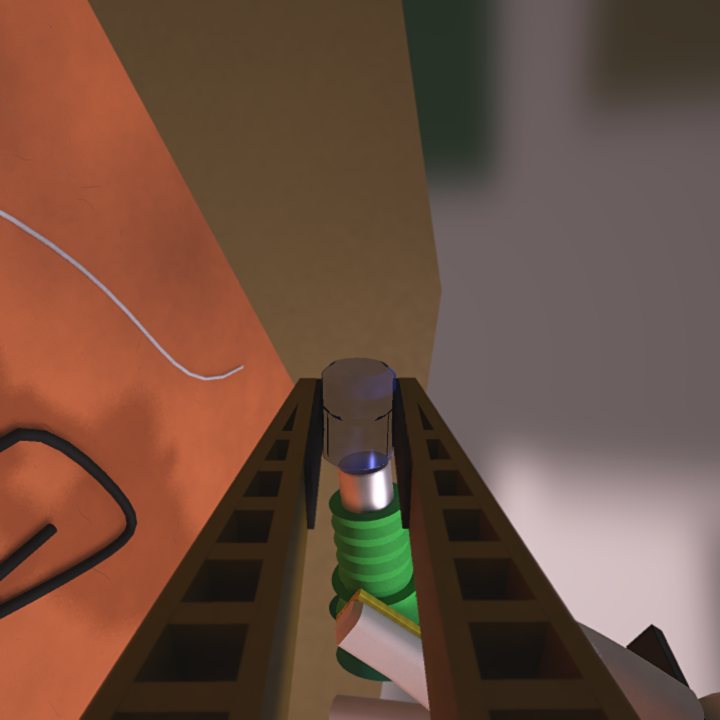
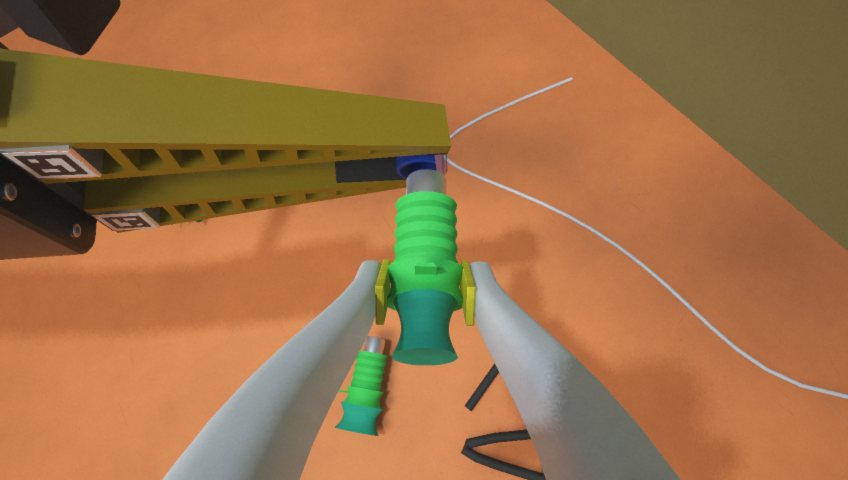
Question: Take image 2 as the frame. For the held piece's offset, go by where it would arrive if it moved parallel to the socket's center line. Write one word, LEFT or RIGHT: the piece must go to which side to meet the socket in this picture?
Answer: LEFT

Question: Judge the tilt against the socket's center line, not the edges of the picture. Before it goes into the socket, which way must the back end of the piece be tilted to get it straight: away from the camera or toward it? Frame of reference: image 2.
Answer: The back end must be tilted 8° away from the camera.

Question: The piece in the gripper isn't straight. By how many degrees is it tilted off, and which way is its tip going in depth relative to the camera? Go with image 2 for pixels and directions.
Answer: 8°, tip away from the camera

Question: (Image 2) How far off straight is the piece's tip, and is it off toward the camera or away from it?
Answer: 8°, away from the camera

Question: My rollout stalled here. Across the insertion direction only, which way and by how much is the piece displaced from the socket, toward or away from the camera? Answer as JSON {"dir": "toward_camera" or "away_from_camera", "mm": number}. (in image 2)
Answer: {"dir": "toward_camera", "mm": 1}

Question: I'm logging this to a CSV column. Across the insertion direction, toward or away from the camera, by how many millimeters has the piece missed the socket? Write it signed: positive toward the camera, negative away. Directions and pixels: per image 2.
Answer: 1

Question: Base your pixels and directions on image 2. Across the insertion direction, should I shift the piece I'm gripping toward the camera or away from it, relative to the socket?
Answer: I should shift it away from the camera.
